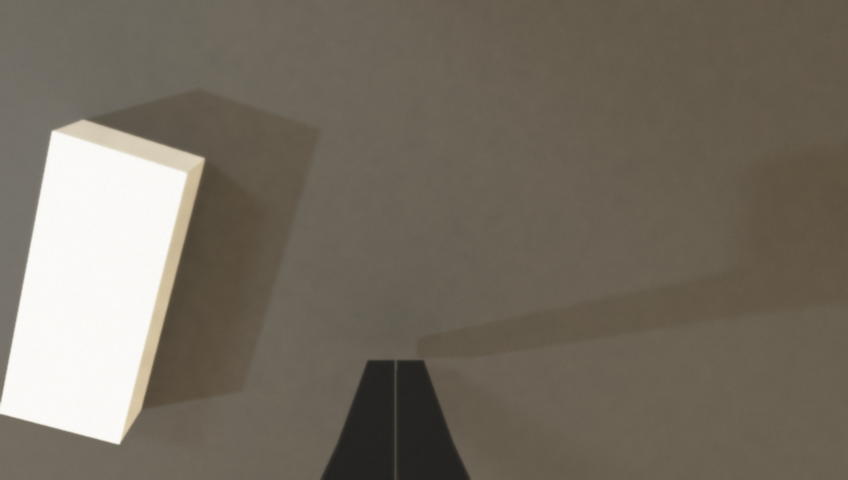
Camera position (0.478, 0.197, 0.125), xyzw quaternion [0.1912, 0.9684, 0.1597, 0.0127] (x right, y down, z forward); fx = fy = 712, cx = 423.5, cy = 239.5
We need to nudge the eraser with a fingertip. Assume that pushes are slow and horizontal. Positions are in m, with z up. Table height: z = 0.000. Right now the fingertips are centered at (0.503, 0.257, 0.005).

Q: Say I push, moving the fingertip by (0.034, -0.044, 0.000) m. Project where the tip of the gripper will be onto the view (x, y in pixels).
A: (118, 226)

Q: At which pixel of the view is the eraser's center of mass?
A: (101, 286)

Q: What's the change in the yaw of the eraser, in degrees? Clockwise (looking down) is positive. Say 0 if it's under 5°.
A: -30
